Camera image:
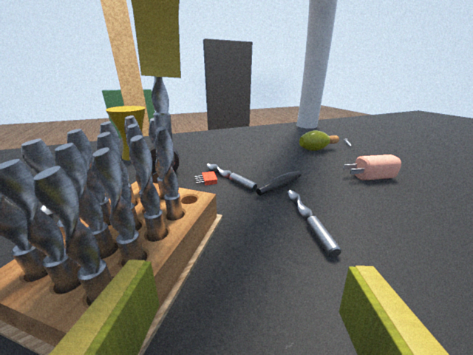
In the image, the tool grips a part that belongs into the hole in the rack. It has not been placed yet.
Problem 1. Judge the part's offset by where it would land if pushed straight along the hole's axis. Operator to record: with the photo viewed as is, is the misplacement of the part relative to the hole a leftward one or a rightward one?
Leftward
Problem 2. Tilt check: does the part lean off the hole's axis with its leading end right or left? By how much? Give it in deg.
left, 3°
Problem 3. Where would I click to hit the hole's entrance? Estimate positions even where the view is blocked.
(189, 198)
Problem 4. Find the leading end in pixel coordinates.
(167, 165)
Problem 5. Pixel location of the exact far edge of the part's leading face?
(167, 163)
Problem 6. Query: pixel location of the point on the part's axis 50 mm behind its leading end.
(159, 89)
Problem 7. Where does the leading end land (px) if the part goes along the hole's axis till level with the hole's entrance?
(173, 201)
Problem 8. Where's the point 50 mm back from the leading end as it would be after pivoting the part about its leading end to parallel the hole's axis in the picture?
(155, 89)
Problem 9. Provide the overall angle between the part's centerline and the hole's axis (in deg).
4°
